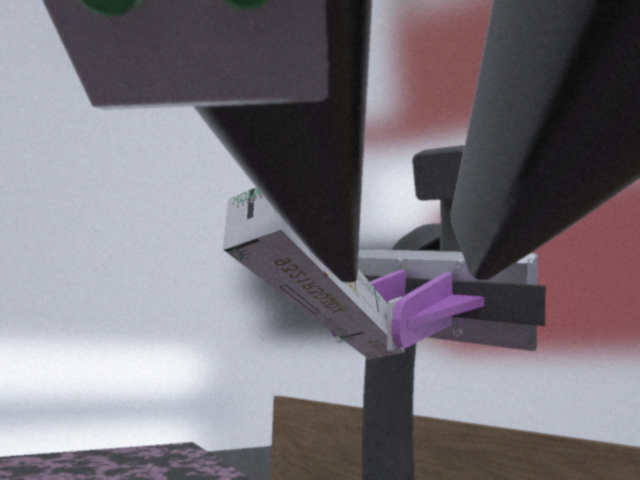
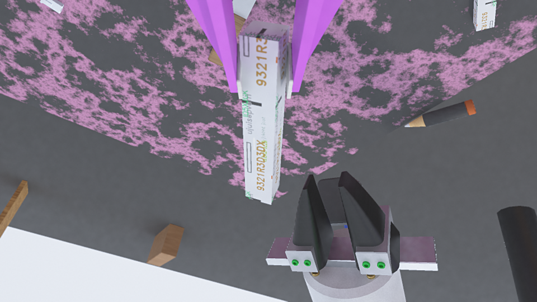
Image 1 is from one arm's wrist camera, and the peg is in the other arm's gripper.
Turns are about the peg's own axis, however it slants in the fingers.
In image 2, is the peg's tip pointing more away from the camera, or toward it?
away
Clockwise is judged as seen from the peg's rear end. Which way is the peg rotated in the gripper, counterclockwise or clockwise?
clockwise
